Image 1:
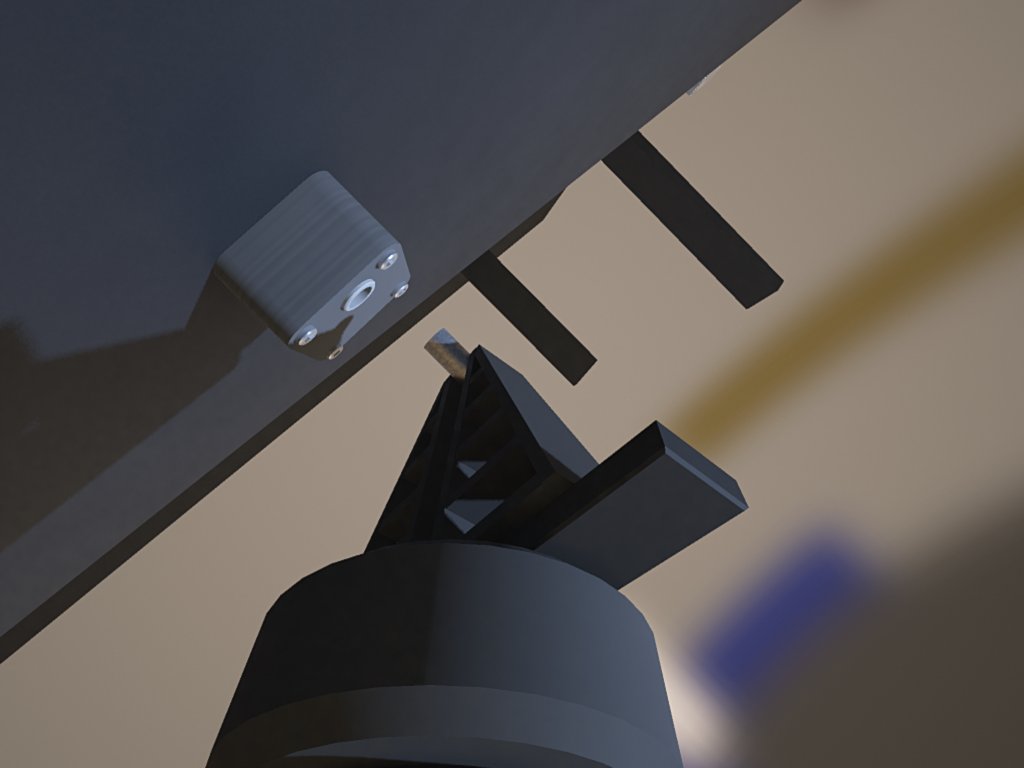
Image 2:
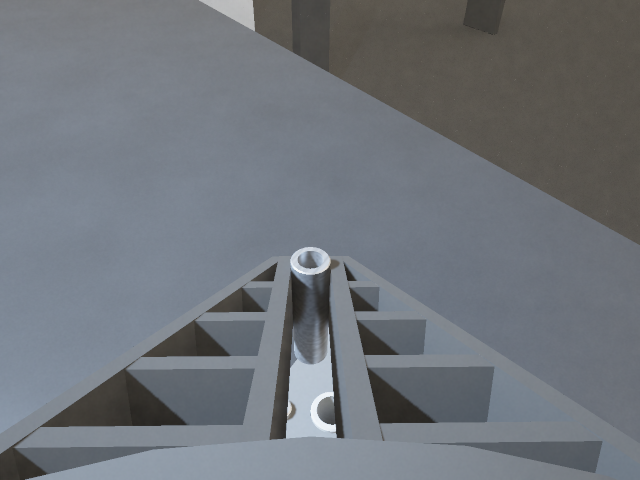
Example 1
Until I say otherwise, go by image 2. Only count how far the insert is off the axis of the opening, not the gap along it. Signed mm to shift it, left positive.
-6 mm

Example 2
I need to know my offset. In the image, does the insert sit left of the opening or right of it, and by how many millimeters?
Left of it, 6 mm

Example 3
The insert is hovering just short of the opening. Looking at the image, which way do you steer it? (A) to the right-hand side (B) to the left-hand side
A

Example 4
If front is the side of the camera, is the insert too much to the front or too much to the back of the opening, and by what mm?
Too much to the back, 3 mm.

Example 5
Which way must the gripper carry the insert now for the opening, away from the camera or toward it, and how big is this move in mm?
Toward the camera, 3 mm.
